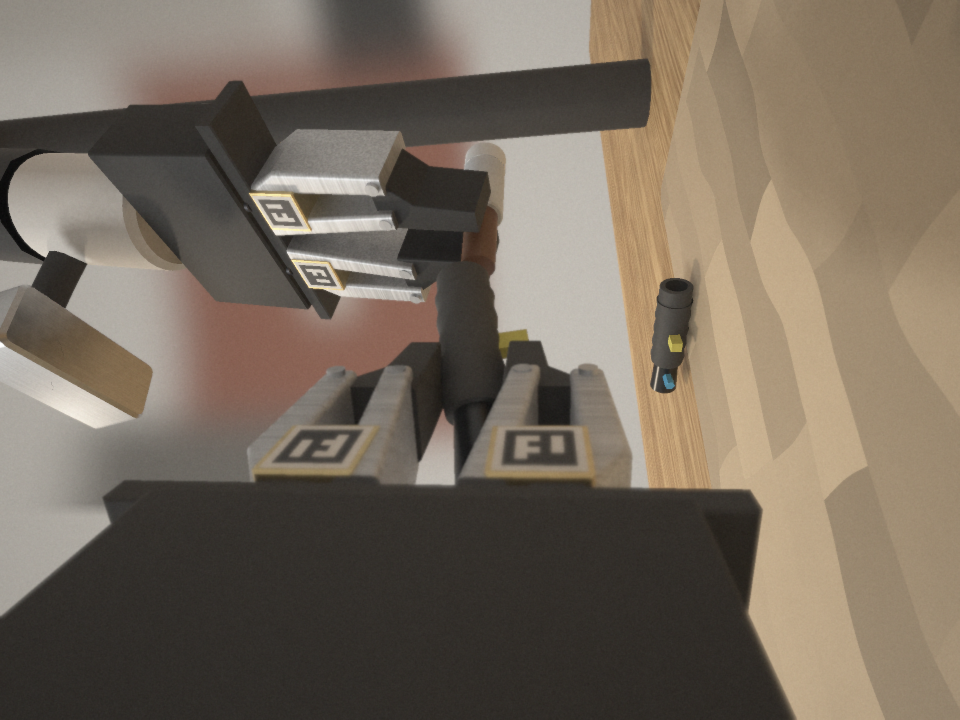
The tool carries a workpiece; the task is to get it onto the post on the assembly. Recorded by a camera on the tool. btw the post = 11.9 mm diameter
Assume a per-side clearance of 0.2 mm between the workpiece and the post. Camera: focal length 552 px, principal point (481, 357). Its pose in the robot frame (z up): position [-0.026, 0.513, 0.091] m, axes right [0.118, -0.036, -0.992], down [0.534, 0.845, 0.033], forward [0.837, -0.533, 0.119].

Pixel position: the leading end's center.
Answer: (462, 279)
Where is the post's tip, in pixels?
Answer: (478, 267)
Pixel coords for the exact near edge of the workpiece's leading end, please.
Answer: (463, 260)
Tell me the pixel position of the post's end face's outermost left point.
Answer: (460, 265)
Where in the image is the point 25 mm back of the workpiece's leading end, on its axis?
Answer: (469, 338)
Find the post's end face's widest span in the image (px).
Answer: 35 px
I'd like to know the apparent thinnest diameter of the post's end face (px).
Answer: 23 px
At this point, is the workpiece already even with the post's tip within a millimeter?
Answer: No
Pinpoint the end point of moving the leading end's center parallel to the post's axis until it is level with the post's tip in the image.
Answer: (463, 267)
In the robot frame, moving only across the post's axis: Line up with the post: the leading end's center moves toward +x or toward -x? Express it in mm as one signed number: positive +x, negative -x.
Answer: +0.2
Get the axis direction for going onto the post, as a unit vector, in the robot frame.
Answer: [0.00, -1.00, -0.01]
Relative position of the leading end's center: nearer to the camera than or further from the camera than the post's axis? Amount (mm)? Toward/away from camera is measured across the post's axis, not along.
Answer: Further, 0.7 mm
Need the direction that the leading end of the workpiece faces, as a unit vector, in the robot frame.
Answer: [0.04, -0.99, 0.14]
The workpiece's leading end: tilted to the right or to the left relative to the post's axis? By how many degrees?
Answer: Left, 8 deg
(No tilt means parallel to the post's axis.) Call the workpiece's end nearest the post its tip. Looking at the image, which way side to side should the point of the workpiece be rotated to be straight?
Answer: Right
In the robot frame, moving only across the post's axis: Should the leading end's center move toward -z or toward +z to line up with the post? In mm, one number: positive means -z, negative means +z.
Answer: +4.9
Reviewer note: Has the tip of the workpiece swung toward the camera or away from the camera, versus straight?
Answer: The tip has swung 4° away from the camera.
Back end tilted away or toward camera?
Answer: toward
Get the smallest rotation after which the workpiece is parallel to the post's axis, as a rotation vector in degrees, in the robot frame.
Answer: [9, 0, -2]
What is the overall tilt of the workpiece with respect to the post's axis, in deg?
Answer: 9 deg
